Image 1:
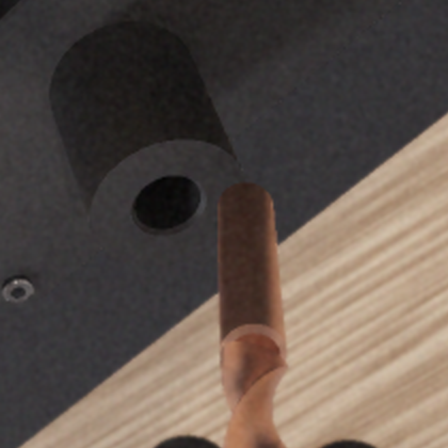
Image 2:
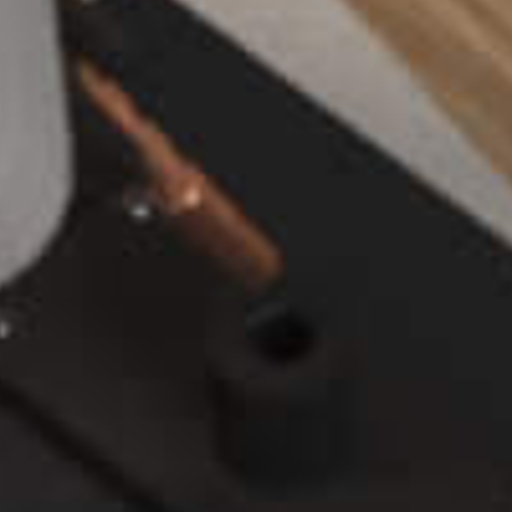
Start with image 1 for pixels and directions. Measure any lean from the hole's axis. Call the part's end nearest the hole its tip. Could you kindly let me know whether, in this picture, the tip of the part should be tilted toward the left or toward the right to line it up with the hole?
The tip should be tilted toward the left.
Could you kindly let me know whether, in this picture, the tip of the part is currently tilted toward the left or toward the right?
The tip is tilted toward the right.
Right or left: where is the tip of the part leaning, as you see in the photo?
right
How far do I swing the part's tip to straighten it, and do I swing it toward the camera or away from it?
22°, toward the camera
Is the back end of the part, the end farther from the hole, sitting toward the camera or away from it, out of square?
Toward the camera
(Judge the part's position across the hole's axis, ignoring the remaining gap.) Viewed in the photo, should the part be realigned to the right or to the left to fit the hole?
Left
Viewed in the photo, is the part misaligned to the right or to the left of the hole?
Right
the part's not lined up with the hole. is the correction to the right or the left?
to the left
